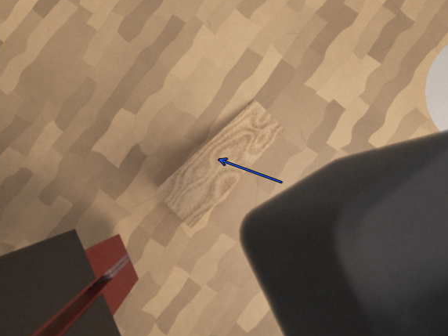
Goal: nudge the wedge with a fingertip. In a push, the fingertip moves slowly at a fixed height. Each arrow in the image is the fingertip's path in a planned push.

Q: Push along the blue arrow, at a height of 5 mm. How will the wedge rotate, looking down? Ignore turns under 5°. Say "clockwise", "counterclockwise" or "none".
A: counterclockwise

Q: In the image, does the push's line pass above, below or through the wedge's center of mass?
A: Above it

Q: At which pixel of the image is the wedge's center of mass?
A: (212, 171)

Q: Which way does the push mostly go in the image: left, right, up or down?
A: left

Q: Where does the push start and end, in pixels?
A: From (281, 182) to (219, 159)
